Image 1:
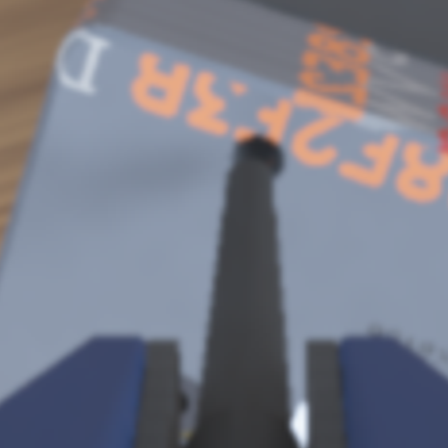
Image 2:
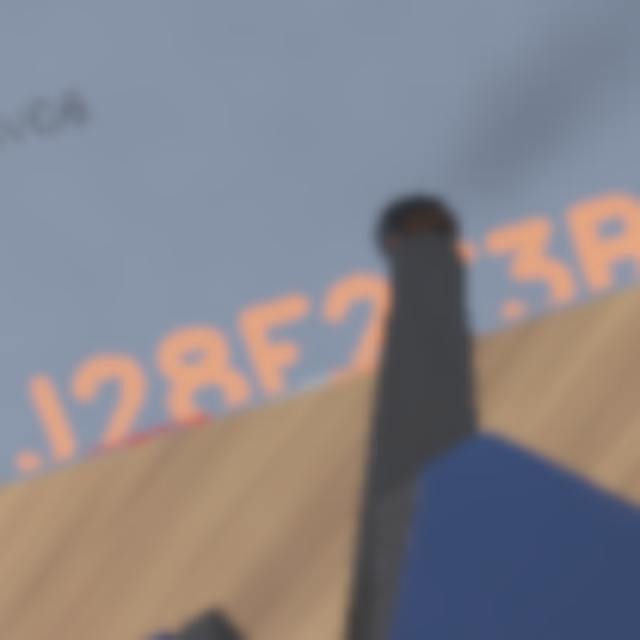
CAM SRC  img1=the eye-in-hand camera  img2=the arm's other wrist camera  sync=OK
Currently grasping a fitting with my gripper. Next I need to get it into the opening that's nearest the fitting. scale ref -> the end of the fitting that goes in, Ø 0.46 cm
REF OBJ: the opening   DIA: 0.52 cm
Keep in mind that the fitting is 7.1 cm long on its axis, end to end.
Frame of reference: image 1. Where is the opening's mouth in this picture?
[257, 159]
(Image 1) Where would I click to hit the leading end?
[249, 180]
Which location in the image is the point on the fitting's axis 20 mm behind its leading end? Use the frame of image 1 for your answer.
[247, 283]
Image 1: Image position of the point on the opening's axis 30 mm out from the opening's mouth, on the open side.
[216, 322]
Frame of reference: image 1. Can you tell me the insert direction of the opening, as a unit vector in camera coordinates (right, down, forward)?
[0.10, -0.35, 0.93]
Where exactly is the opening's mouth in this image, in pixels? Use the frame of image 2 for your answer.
[418, 234]
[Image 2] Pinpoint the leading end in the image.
[428, 266]
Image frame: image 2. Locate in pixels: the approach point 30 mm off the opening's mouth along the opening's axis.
[453, 441]
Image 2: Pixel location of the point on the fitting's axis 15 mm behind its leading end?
[425, 385]
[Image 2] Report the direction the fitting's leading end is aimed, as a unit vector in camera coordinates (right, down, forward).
[0.00, -0.33, 0.94]
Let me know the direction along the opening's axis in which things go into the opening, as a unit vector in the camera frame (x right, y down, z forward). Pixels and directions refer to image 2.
[-0.07, -0.26, 0.96]
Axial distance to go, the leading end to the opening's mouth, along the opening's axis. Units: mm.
5 mm
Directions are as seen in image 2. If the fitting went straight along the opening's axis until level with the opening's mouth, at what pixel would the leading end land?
[423, 237]
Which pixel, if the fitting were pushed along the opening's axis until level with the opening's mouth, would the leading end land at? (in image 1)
[255, 157]
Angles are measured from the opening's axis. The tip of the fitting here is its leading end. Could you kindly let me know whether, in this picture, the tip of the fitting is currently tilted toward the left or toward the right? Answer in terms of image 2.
The tip is tilted toward the right.
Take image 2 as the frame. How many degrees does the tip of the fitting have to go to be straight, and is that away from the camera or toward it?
3.6°, away from the camera
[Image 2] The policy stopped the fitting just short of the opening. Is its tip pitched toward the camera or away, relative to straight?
Its tip is pitched toward the camera.
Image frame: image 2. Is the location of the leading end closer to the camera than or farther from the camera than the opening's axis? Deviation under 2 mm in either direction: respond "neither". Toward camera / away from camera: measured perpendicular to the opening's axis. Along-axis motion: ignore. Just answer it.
neither
